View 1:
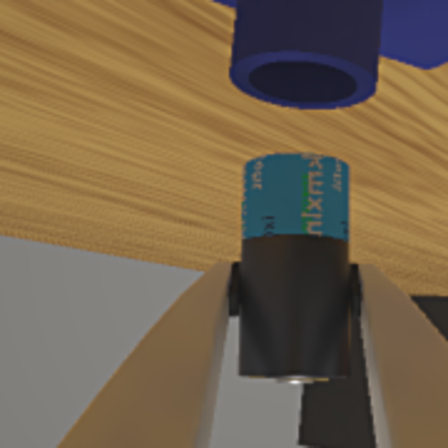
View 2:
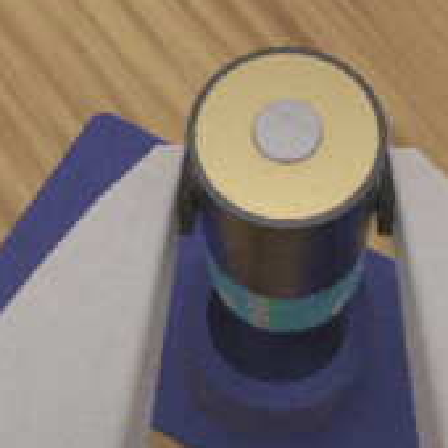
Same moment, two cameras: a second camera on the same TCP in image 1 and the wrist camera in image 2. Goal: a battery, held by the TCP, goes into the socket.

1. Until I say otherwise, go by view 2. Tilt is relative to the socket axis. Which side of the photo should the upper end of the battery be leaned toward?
The right.
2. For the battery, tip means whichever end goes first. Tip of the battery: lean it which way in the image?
Left
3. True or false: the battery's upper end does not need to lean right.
false
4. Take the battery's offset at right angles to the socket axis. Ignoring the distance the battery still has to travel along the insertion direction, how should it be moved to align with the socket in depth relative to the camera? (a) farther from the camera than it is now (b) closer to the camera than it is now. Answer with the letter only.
b
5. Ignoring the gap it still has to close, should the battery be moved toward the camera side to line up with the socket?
Yes
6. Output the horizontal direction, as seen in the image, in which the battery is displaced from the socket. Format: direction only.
left
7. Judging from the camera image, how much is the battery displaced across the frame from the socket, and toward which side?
0.9 mm toward the left
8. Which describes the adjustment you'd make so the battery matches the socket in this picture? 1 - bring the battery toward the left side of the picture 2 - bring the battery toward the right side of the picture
2
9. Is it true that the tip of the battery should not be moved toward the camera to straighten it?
No
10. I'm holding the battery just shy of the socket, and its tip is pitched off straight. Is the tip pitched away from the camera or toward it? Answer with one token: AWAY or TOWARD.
AWAY
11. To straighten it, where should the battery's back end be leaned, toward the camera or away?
It should be leaned away from the camera.
